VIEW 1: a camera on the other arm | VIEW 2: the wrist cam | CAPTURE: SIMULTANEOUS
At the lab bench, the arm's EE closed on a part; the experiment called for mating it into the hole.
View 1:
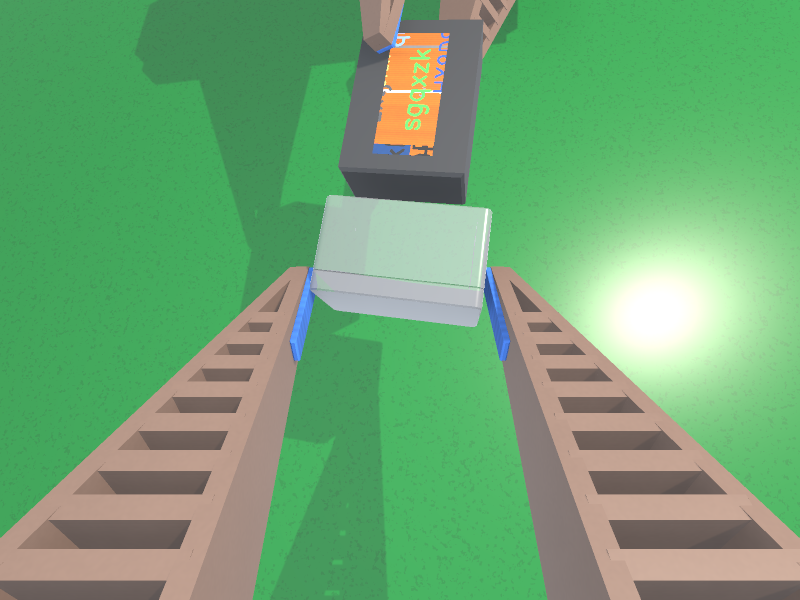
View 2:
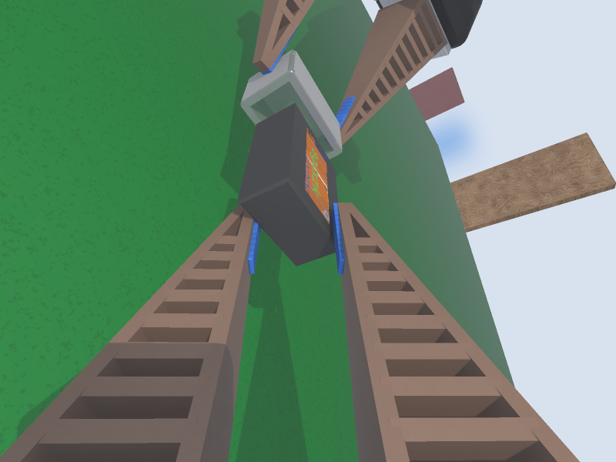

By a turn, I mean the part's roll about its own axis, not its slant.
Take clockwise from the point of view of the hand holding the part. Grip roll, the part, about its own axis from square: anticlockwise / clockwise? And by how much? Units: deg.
31.0° anticlockwise
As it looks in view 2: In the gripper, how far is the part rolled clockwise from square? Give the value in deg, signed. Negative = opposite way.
-31.0
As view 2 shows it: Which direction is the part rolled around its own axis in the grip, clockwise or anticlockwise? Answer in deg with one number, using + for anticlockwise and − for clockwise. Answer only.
31.0
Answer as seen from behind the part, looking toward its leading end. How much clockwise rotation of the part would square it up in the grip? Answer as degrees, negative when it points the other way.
31.0
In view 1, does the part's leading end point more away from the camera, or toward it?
toward
